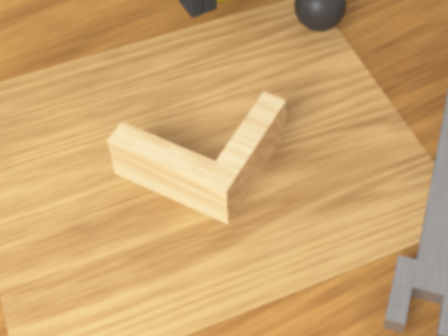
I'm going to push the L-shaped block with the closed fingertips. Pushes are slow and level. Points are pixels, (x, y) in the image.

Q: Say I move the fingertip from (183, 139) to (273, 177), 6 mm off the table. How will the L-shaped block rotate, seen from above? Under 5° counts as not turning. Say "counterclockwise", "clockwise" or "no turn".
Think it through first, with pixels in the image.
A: In the image, it goes mostly right.
The center of mass is at (208, 161). Projected to the push's height, it's at (209, 171).
The push's line passes above the center of mass.
Pushing right, above the center of mass, turns it clockwise.
Answer: clockwise
